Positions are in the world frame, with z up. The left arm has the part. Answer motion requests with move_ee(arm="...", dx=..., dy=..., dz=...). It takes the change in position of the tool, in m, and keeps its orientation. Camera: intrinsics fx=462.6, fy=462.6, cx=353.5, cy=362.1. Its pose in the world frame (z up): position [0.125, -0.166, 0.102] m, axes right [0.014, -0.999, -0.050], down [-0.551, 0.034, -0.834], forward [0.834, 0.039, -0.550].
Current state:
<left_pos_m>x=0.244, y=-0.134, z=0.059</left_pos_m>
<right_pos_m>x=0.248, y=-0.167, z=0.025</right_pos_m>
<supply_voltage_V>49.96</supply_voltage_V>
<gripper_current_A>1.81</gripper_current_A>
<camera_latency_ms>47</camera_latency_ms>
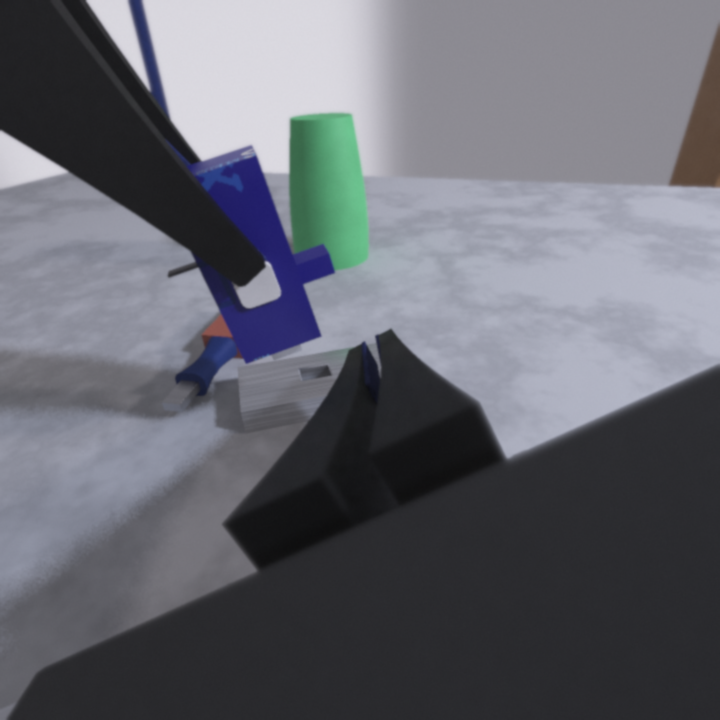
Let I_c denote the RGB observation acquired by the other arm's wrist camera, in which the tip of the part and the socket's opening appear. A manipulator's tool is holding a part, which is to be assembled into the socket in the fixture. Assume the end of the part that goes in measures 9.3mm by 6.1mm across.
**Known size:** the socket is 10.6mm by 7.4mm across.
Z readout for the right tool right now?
0.025 m
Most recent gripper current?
1.81 A
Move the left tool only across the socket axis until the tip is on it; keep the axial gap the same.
move_ee(arm="left", dx=0.015, dy=-0.006, dz=0.000)
